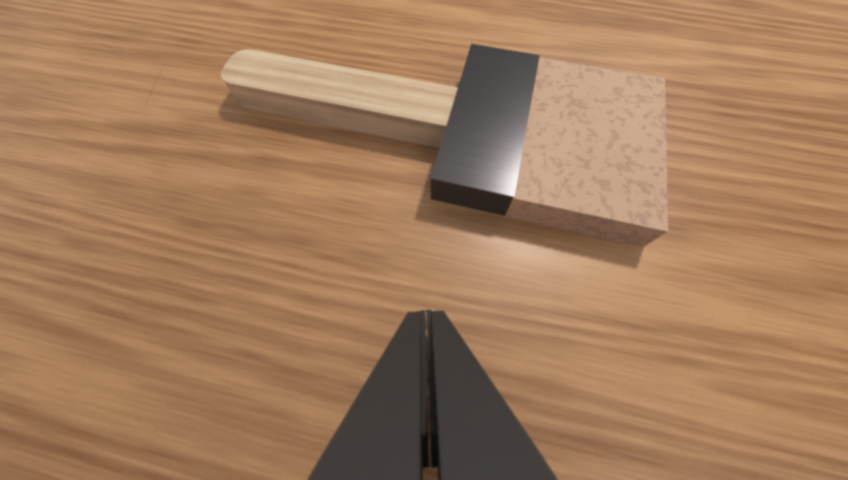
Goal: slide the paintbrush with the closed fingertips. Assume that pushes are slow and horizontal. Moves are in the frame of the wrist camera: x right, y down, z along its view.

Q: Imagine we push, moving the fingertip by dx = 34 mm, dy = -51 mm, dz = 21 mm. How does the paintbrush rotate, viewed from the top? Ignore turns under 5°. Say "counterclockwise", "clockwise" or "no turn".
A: counterclockwise
